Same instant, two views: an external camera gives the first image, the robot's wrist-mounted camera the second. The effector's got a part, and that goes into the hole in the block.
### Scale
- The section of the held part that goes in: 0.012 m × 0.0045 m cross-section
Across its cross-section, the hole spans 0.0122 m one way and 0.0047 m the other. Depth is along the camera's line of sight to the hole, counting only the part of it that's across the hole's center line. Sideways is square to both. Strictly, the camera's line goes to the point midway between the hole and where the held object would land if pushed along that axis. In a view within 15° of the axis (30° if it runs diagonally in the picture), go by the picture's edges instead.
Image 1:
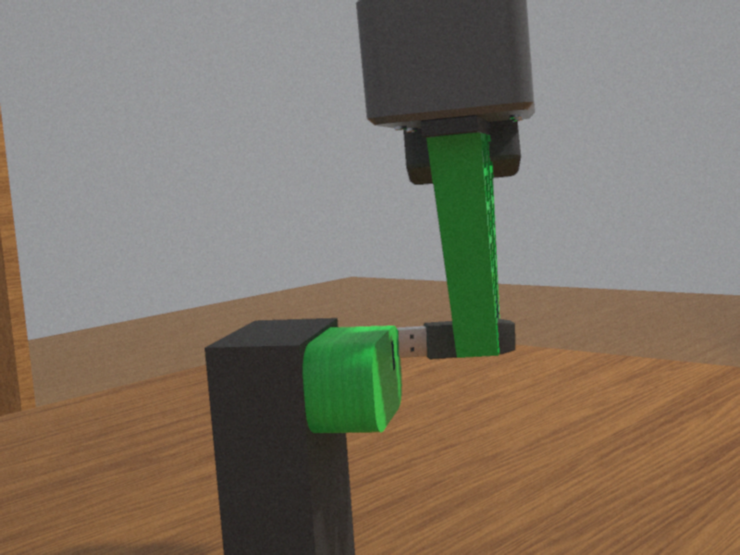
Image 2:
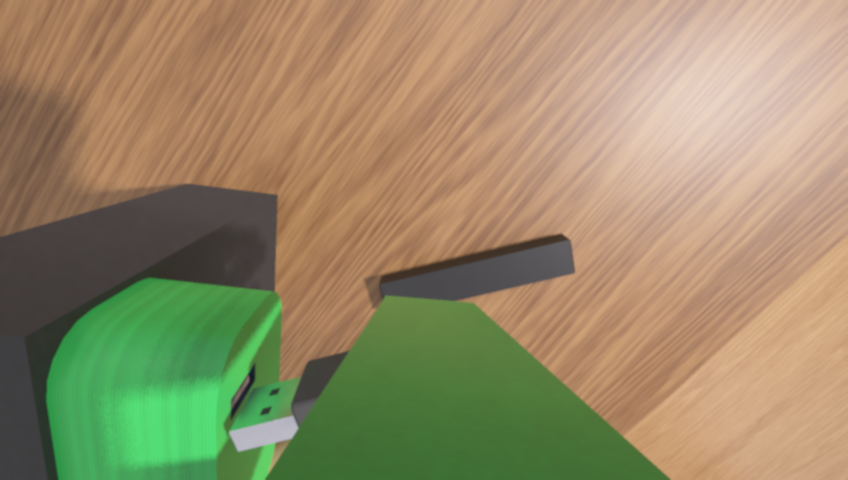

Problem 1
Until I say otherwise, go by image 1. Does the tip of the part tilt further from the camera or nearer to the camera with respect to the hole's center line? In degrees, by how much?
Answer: nearer, 21.4°

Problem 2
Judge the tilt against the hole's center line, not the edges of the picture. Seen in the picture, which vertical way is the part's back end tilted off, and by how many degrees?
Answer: Up, 2.5°

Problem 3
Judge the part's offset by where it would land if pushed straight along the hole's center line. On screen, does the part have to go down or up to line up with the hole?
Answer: Down

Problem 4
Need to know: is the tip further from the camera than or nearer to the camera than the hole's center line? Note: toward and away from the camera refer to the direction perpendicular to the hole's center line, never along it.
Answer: nearer

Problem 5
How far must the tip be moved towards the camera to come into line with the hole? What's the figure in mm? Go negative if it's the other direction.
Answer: -3.0
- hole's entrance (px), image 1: (393, 355)
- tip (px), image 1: (397, 343)
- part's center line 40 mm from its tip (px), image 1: (491, 336)
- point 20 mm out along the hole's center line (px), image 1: (441, 354)
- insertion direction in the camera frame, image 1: [-0.97, 0.04, 0.22]
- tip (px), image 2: (245, 418)
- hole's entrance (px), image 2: (243, 389)
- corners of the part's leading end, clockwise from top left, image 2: (252, 387), (260, 406), (237, 452), (227, 432)
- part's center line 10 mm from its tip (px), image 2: (296, 405)
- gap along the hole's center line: 2.4 mm
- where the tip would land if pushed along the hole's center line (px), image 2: (231, 417)
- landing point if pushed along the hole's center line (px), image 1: (391, 343)
